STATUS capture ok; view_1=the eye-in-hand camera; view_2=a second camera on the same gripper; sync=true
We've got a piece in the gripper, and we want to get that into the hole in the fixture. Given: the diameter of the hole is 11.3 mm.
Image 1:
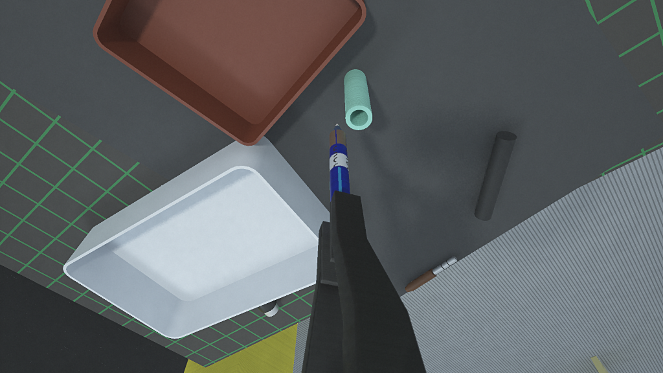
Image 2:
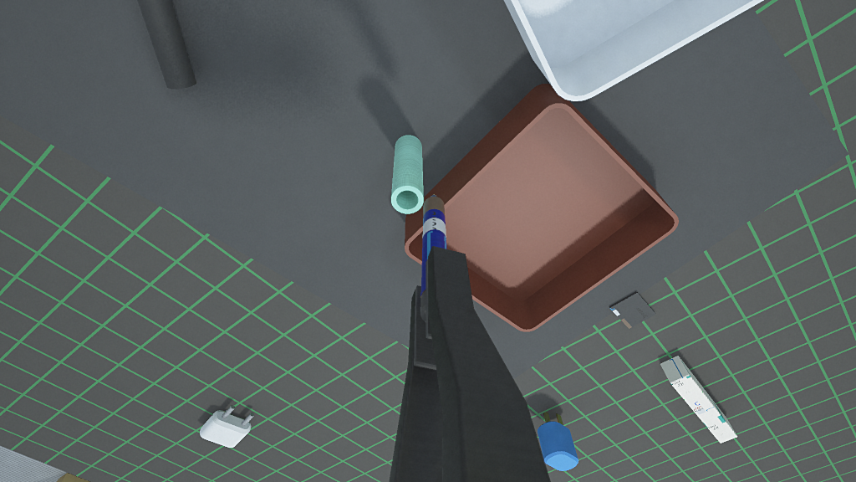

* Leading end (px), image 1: [337, 124]
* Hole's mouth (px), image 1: [358, 118]
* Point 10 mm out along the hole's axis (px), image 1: [359, 125]
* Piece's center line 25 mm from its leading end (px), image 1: [338, 149]
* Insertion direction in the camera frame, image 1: [0.01, -0.60, 0.80]
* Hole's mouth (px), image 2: [407, 200]
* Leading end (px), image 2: [433, 195]
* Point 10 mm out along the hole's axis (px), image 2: [407, 210]
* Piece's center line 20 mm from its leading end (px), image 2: [434, 212]
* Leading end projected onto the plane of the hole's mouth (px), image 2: [433, 193]
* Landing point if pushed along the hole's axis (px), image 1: [337, 123]
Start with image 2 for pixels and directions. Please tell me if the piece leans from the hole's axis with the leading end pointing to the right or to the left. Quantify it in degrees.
1.5 degrees right
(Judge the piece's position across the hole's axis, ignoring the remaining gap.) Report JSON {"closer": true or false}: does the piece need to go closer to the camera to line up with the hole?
{"closer": false}
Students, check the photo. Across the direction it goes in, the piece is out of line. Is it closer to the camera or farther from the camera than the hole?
Closer
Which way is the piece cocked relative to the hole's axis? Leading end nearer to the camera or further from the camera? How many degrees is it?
6.2 degrees further
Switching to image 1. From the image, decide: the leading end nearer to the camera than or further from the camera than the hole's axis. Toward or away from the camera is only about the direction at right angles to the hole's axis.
Further
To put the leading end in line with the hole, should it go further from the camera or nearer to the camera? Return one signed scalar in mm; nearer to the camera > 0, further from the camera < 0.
2.7
